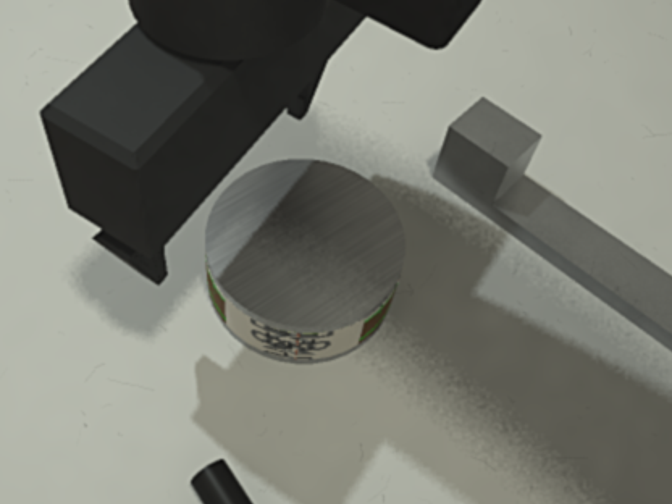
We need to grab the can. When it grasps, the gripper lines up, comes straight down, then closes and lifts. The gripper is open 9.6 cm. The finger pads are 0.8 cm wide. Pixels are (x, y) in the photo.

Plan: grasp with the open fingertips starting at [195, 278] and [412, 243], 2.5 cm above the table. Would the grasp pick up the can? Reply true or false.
true
